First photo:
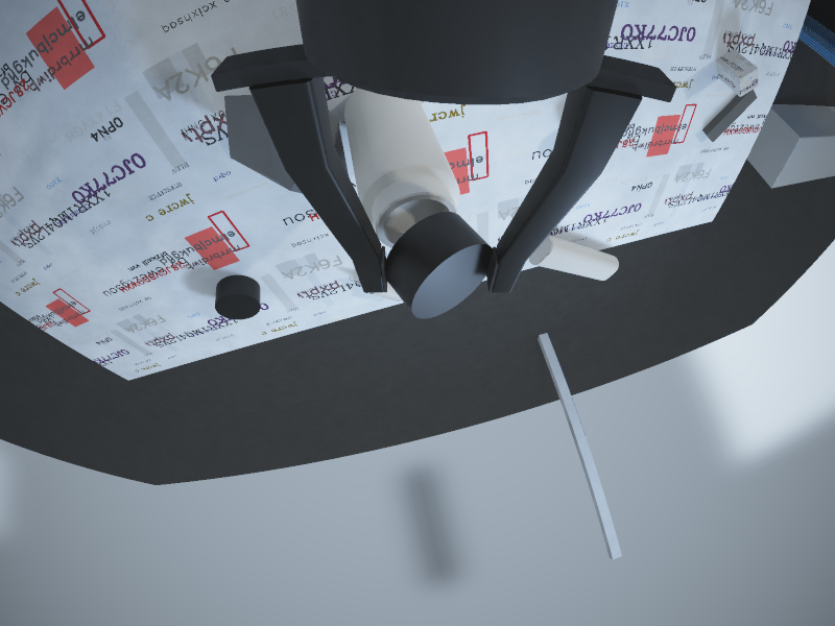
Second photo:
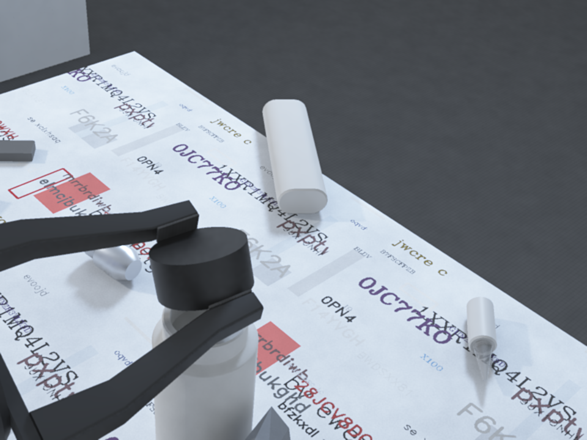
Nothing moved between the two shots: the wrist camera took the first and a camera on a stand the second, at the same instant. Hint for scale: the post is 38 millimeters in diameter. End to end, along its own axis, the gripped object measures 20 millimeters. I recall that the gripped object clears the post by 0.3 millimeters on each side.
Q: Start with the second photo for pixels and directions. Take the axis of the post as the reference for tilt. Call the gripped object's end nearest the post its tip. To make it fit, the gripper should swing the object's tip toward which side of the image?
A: Left
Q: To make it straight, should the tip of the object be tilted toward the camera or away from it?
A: The tip should be tilted 19° away from the camera.
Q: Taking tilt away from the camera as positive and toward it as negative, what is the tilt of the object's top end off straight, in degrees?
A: +19°
